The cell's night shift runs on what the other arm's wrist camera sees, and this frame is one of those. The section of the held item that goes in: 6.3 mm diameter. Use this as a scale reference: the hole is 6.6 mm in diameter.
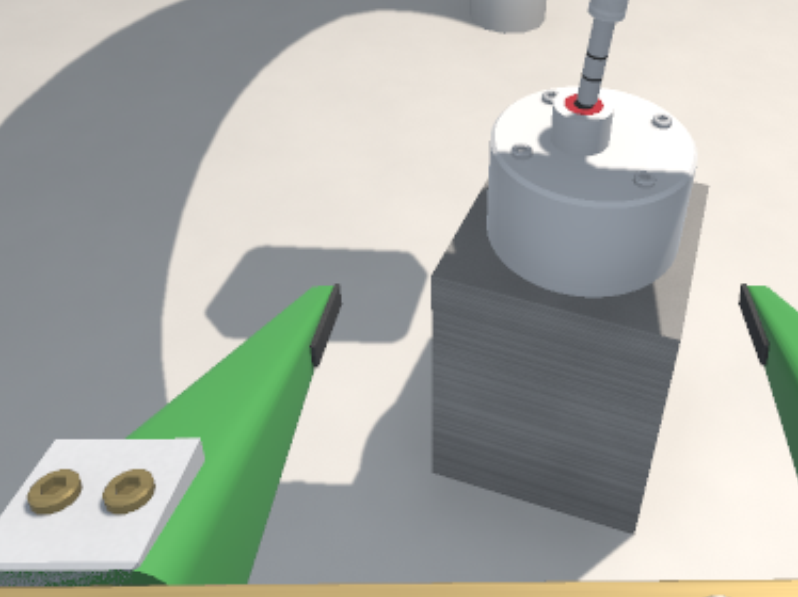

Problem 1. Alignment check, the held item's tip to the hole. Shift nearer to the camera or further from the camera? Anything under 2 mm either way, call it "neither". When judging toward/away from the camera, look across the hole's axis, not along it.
Further
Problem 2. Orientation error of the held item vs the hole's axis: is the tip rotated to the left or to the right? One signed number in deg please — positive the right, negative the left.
-5
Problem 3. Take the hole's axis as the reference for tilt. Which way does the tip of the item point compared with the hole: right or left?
Left
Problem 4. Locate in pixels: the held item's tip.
(586, 101)
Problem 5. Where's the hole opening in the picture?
(583, 104)
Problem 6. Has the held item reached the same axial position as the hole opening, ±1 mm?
No
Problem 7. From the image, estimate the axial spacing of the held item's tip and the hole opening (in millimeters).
5.5 mm
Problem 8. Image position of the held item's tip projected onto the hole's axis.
(585, 89)
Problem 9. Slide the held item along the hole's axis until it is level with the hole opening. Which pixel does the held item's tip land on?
(584, 117)
